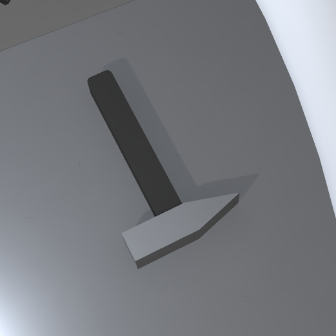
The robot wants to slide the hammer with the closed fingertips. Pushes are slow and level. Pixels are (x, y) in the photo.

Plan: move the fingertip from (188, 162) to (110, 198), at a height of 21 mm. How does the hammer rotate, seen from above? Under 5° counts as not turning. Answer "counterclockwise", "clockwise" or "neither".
counterclockwise
